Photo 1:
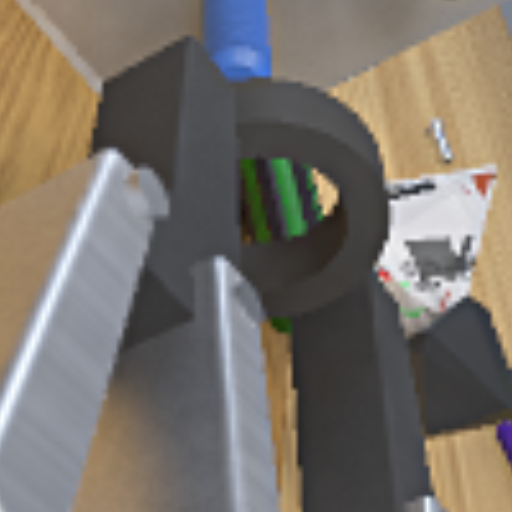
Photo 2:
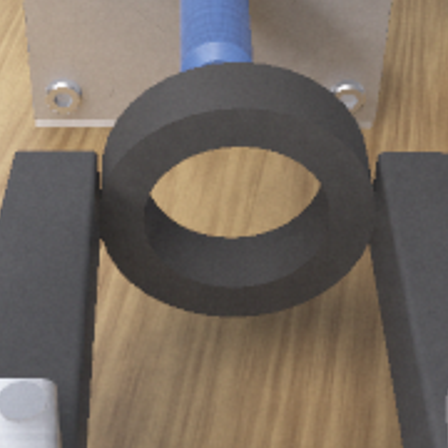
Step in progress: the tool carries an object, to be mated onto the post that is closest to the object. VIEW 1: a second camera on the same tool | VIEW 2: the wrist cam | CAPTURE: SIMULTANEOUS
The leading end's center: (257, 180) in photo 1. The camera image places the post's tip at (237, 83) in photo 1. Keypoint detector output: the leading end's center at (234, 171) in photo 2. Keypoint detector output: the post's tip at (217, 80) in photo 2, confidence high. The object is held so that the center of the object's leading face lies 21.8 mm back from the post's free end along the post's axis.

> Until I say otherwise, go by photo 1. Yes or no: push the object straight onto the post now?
Yes. It's lined up and straight, so push it straight on.
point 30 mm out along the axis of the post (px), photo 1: (242, 219)
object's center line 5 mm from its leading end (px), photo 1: (258, 205)
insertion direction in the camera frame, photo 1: [0.00, -0.68, 0.74]
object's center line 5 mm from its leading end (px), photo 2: (235, 197)
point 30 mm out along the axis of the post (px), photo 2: (223, 224)
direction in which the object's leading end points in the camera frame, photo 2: [0.00, -0.68, 0.73]
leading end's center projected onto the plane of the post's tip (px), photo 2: (228, 70)
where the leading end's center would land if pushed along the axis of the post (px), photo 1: (252, 86)
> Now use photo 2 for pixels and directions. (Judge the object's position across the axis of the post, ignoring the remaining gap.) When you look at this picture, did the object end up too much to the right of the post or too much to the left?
right
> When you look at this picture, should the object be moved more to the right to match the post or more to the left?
left
